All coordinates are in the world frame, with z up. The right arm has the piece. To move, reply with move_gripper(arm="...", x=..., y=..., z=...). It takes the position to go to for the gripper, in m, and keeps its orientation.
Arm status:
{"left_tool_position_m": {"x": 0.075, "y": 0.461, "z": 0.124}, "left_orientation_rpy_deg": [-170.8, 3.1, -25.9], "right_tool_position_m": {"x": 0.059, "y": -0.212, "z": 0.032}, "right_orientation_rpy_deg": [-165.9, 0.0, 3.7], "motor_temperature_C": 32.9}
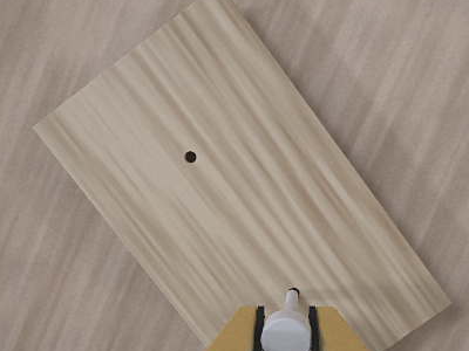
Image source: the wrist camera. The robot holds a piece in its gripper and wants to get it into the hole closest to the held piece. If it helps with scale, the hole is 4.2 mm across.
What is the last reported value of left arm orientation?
[-170.8, 3.1, -25.9]

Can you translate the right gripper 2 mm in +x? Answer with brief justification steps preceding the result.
Now at {"x": 0.059, "y": -0.212, "z": 0.032}
Move by {"x": 0.002, "y": 0.000, "z": 0.000}
x: 0.059 + 0.002 = 0.061
y: -0.212 + 0.000 = -0.212
z: 0.032 + 0.000 = 0.032
Answer: move_gripper(arm="right", x=0.061, y=-0.212, z=0.032)
